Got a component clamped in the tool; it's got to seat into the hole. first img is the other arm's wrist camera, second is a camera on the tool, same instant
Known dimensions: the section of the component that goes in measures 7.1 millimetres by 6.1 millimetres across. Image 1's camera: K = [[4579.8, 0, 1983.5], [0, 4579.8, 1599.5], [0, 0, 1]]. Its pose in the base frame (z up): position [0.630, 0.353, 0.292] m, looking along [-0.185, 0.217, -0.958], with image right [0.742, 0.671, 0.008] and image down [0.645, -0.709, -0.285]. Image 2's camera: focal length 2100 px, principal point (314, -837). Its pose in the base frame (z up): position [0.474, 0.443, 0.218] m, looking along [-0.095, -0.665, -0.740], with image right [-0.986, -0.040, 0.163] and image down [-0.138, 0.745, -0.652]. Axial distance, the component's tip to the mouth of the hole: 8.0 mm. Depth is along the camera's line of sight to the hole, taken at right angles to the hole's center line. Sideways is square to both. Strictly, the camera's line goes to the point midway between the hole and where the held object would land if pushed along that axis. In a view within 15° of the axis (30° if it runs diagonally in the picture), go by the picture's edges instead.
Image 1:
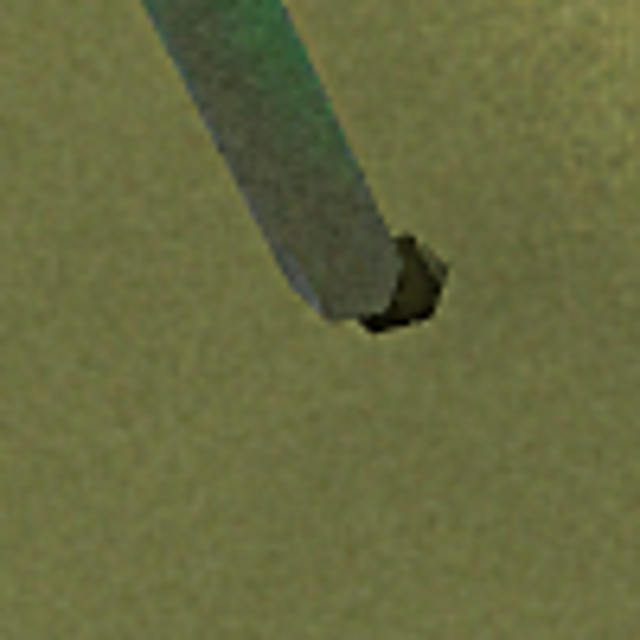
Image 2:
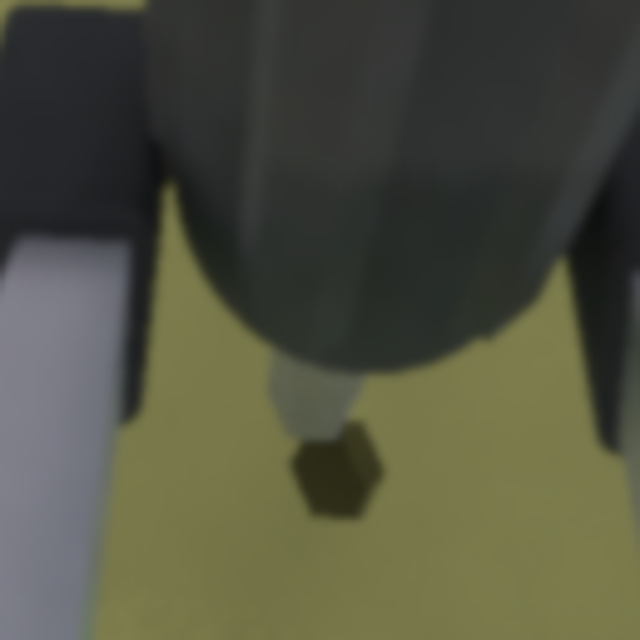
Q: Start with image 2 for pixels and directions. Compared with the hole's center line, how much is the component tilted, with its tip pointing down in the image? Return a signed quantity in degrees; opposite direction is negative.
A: 0

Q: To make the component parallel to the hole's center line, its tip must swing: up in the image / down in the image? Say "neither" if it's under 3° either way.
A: neither

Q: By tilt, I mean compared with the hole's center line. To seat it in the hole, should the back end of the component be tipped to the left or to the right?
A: right

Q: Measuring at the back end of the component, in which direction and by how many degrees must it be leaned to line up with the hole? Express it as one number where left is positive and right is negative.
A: -7°

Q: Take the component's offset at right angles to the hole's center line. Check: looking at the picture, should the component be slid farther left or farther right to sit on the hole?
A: Farther right

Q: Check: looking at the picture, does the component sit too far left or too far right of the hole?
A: Too far left

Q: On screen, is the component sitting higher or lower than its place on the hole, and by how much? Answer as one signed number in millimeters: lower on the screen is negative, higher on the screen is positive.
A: +3 mm

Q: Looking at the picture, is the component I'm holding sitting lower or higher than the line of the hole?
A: higher
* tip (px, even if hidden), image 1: (348, 278)
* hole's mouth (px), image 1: (391, 283)
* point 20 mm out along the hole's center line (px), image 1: (284, 98)
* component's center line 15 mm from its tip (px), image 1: (287, 153)
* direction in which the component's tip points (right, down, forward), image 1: [-0.10, 0.22, 0.97]
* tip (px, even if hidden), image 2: (312, 394)
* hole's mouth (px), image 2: (337, 468)
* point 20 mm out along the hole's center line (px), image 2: (385, 412)
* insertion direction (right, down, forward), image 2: [-0.16, 0.65, 0.74]
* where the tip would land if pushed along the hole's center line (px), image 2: (295, 416)
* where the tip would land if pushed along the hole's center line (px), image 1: (389, 347)

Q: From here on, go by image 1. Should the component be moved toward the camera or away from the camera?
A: away from the camera

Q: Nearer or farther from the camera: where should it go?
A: farther

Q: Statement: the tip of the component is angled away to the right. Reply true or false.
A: false

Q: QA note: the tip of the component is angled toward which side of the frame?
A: Left
